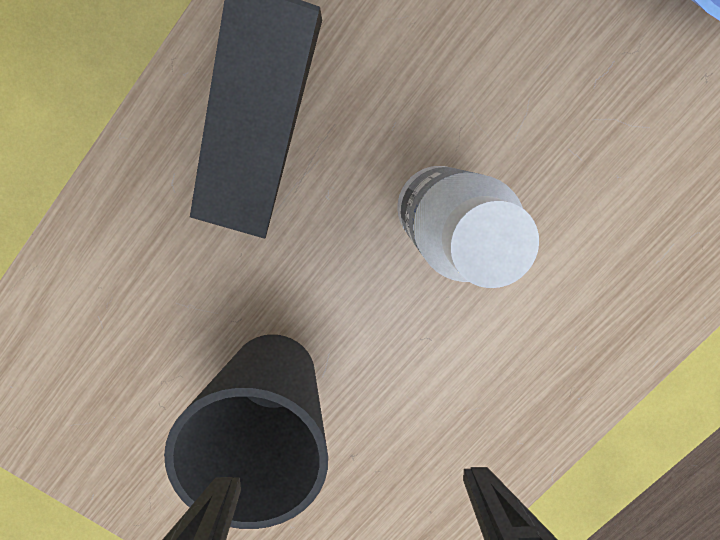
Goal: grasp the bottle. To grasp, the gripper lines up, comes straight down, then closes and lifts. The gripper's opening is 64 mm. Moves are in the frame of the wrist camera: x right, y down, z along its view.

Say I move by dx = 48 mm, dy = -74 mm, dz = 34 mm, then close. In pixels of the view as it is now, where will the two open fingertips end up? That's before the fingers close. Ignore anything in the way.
(398, 234) and (575, 229)

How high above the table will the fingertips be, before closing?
74 mm

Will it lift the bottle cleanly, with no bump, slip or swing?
Yes

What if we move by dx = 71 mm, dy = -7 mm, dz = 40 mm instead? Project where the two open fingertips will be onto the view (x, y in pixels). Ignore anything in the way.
(459, 416) and (629, 410)

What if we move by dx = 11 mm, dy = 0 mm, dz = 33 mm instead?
(296, 442) and (475, 436)

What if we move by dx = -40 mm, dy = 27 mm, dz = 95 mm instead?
(206, 453) and (339, 448)
